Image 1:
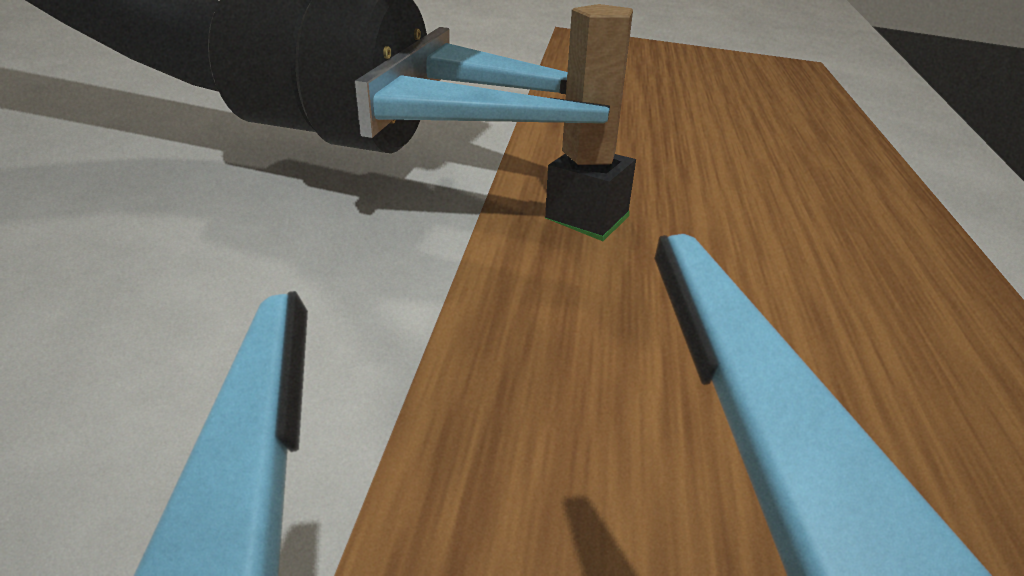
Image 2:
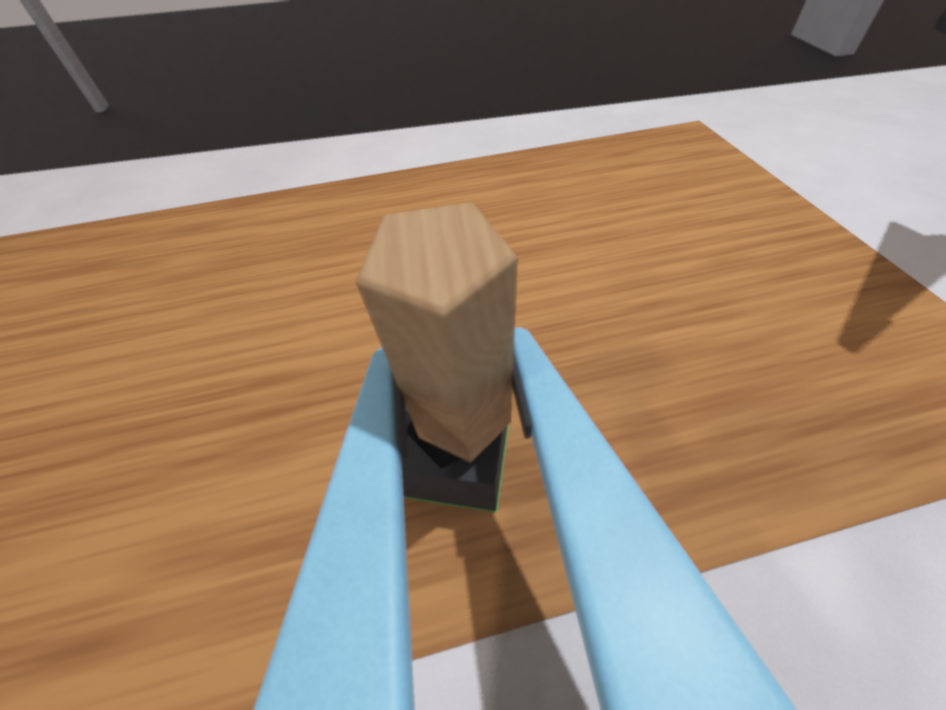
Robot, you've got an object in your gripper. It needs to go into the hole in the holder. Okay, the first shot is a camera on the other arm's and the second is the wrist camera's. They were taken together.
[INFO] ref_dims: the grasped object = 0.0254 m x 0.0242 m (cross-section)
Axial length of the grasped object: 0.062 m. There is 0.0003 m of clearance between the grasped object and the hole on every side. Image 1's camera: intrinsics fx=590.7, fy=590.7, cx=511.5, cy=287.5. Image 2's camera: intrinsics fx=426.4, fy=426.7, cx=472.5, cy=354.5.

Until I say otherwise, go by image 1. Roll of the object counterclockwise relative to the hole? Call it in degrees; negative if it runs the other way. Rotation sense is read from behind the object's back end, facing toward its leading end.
18
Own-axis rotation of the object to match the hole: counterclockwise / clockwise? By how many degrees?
18 degrees clockwise
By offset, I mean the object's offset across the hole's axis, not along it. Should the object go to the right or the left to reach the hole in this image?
The right
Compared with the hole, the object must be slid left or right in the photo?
Right
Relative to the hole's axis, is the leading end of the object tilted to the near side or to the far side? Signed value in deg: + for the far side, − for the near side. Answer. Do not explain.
0
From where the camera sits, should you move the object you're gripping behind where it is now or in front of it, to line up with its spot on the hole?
Behind
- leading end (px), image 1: (590, 155)
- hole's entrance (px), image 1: (592, 161)
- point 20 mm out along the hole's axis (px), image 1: (596, 120)
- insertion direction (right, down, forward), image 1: [-0.02, 0.81, 0.58]
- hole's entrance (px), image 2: (450, 423)
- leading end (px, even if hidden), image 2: (463, 417)
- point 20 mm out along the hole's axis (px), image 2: (442, 389)
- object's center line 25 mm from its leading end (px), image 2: (455, 370)
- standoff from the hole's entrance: 4.7 mm
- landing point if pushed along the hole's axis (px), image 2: (464, 424)
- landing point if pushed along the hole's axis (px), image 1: (589, 164)
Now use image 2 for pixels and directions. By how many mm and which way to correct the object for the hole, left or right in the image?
3.8 mm left
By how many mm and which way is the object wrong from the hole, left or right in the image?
3.8 mm right
